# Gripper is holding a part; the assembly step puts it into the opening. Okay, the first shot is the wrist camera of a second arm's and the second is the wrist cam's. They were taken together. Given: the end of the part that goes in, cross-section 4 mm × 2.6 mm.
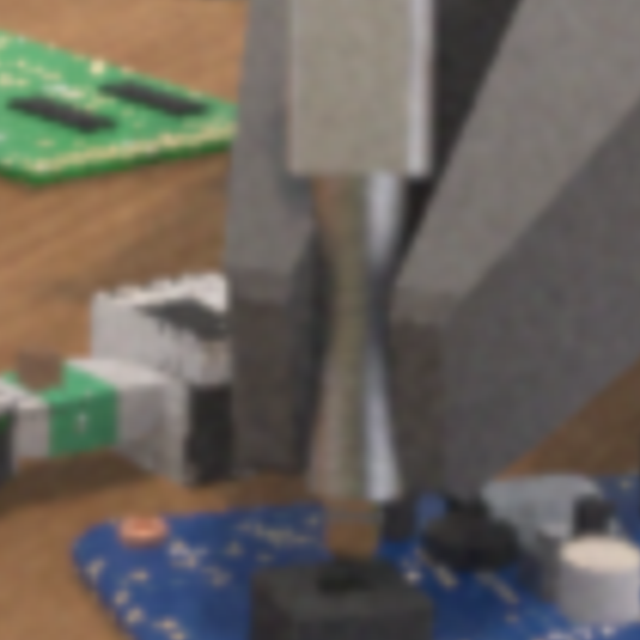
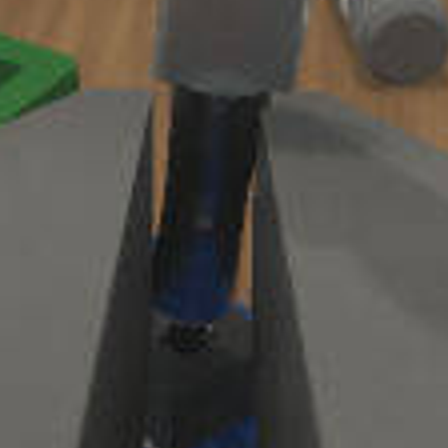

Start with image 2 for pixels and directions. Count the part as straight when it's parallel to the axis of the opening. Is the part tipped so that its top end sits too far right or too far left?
right
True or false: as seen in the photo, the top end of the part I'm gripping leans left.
False
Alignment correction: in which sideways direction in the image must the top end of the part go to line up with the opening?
Left
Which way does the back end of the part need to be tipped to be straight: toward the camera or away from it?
The back end needs to be tipped away from the camera.
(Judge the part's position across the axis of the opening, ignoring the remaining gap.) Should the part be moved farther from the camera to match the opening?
Yes
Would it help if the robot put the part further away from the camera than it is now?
Yes
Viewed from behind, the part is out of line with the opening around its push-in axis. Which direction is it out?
Clockwise
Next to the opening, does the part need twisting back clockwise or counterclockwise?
counterclockwise
